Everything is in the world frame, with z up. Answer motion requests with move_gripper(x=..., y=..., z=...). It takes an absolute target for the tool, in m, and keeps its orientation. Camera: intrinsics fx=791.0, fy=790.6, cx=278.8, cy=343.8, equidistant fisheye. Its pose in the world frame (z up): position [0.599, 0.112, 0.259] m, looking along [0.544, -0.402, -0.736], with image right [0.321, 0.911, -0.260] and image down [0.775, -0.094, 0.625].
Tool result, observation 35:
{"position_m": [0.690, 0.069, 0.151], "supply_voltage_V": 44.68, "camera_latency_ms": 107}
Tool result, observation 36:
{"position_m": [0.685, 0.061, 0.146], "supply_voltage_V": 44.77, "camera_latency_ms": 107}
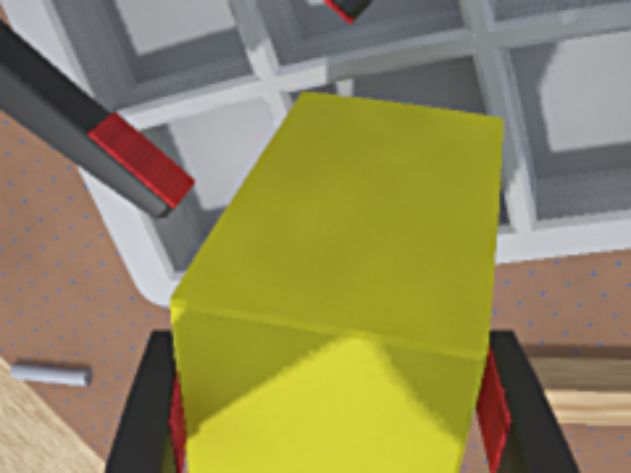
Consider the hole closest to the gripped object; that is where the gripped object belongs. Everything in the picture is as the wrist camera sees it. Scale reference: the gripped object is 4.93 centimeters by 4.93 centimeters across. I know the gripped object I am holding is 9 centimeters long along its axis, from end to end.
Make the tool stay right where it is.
move_gripper(x=0.685, y=0.061, z=0.146)

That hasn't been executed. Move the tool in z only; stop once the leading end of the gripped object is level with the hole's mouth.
move_gripper(x=0.685, y=0.061, z=0.127)

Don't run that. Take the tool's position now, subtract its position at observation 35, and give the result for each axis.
[-0.005, -0.008, -0.005]
